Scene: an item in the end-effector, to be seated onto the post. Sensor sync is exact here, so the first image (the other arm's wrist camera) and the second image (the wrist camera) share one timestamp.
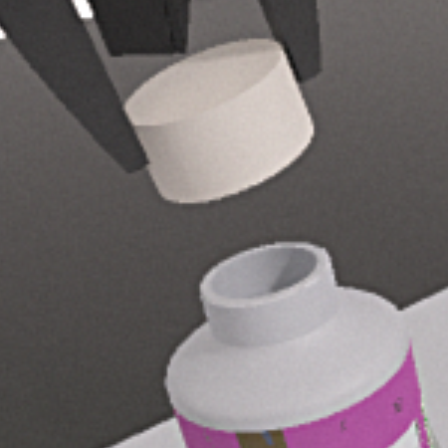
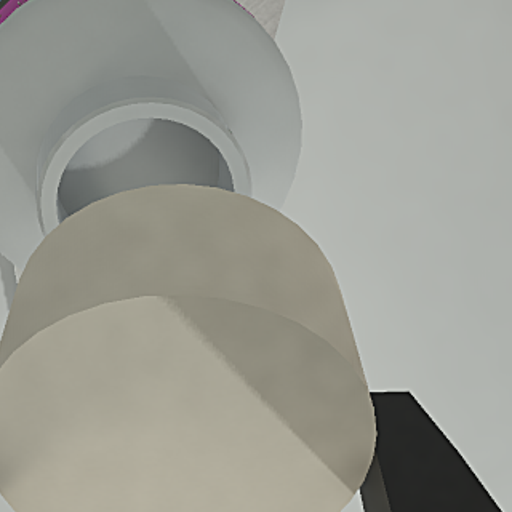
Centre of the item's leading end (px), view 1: [235, 156]
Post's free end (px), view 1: [263, 271]
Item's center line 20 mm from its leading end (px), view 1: [202, 82]
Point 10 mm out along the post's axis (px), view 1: [254, 235]
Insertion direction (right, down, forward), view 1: [0.21, 0.85, 0.48]
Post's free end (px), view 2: [146, 203]
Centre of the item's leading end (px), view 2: [178, 331]
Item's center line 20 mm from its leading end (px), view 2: [177, 452]
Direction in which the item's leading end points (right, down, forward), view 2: [0.00, -0.46, 0.89]
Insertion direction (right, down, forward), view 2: [-0.16, -0.41, 0.90]
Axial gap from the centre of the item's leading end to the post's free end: 31.4 mm
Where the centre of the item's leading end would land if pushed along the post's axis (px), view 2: [146, 214]
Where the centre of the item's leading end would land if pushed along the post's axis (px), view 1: [266, 274]

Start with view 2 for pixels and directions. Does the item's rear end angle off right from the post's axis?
No

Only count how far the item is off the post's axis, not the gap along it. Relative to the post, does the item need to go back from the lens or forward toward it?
Forward toward the lens, 2.0 mm.

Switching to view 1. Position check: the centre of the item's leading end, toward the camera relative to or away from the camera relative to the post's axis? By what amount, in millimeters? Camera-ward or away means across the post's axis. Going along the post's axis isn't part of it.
Toward, 1.9 mm
